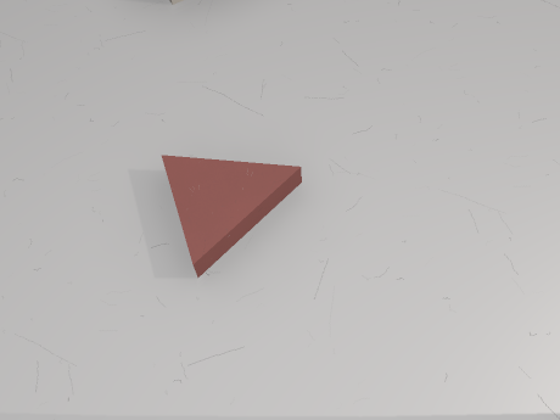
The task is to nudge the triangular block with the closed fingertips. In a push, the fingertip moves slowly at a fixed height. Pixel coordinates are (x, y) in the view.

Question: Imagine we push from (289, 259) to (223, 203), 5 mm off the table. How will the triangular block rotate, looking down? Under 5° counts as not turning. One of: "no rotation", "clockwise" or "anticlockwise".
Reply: no rotation
